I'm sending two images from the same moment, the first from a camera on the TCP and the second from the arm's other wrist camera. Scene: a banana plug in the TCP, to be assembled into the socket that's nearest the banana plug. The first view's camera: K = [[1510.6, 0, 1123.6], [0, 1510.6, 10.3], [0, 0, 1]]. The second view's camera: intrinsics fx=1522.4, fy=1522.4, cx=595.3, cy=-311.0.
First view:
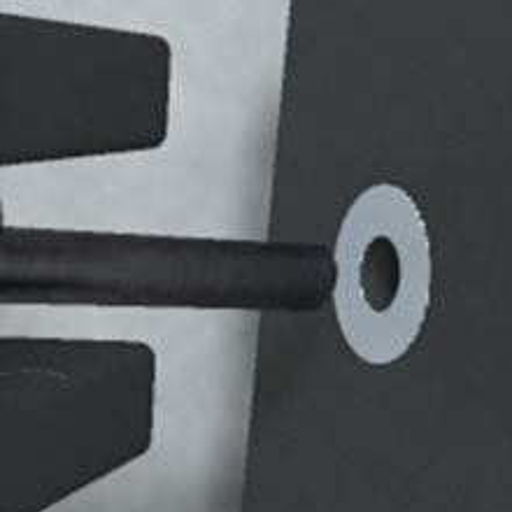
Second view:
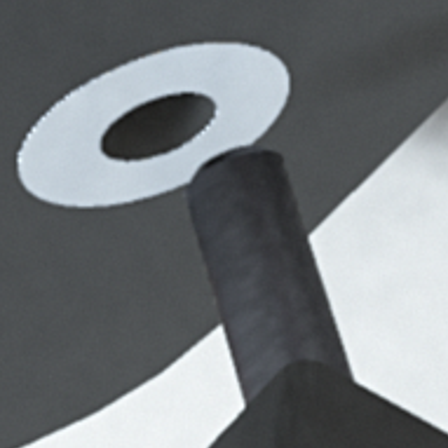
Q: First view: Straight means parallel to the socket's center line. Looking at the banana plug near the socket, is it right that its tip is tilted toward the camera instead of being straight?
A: Yes
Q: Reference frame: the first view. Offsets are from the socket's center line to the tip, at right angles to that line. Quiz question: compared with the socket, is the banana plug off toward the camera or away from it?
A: Away from it
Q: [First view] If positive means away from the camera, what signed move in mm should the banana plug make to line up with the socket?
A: -2.5 mm
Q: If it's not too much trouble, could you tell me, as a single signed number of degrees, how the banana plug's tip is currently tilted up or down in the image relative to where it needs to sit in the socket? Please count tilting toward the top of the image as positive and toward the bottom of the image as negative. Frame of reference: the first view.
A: -6°
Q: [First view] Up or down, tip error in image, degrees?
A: Down 6°
